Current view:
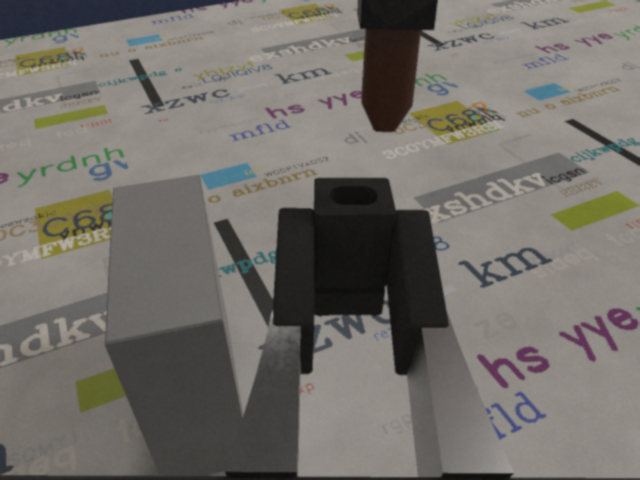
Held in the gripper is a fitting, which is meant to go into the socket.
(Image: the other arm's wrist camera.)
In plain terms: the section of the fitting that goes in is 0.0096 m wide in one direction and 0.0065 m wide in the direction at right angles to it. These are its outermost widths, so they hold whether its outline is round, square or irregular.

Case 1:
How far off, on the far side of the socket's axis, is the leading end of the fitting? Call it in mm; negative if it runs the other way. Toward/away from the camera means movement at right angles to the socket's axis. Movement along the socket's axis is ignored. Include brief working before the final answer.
Tip at (384,129), socket at (353,195)
Gap along the axis ≈ 15.2 mm
Pushed straight in, it lands at (377,194)
Its miss has a component of 3.4 px to the far side
Scale that way ≈ 2.8 px/mm
Offset = 3.4 / 2.8 = 1.2 mm
Answer: 1.2
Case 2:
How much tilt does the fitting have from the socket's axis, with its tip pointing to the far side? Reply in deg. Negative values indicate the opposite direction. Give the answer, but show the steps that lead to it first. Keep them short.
Tip at (384,129)
10 mm back along its center line: (388,77)
If it were straight, that would be at (389,79)
The difference has a component of 2.8 px to the far side
At about 2.34 px/mm, that's 2.8 / 2.34 = 1.2 mm
Its rear end leans asin(1.2 / 10) = 7° that way, so its tip points to the near side
Answer: -7
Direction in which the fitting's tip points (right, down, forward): [-0.02, 0.84, 0.55]
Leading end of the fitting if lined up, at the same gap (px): (358,130)
